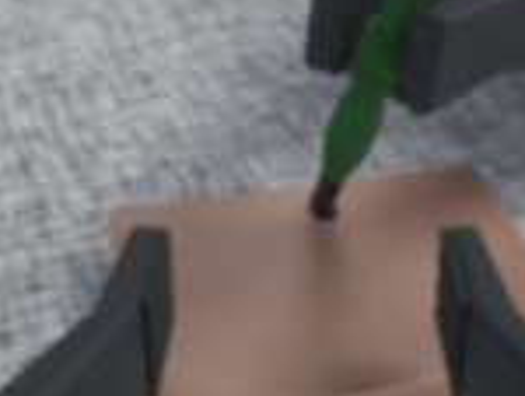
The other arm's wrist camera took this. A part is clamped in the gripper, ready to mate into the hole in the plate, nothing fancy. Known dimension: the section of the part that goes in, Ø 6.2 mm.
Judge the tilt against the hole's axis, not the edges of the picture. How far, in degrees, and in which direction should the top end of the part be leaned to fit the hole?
11.7° to the left

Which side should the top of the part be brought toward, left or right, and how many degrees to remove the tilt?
Left, 11.7°

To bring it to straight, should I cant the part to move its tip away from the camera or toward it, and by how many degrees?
Tip toward the camera, 14.5°

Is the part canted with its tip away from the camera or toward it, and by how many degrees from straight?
Tip away from the camera, 14.5°

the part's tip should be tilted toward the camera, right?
yes

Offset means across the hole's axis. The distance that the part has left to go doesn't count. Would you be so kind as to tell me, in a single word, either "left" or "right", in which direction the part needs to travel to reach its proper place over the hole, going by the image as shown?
right

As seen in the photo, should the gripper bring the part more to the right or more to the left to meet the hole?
It should bring it more to the right.

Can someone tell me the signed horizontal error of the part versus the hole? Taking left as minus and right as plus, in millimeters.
-1 mm
